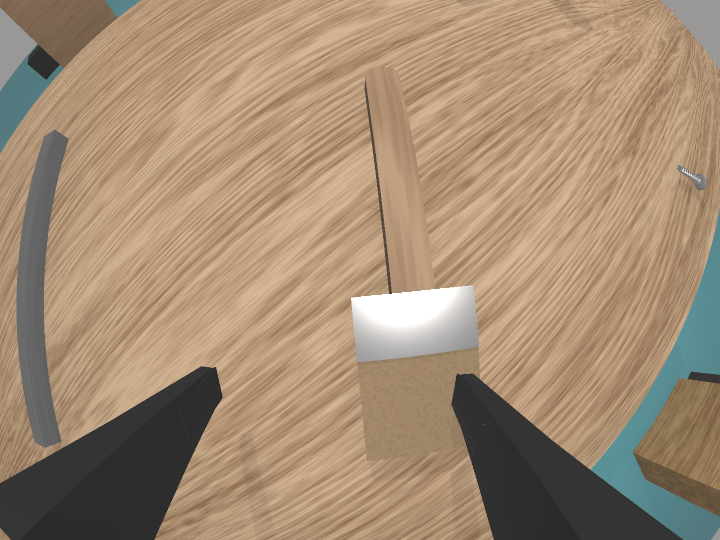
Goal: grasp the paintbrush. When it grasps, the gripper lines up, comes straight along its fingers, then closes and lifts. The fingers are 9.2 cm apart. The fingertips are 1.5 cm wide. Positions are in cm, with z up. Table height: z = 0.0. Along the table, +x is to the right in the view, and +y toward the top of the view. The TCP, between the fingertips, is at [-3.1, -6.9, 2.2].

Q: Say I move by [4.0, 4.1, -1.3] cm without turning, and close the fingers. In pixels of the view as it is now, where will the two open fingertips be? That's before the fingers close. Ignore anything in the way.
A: [320, 284] and [524, 285]

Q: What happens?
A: It's held firmly, and lifts cleanly.
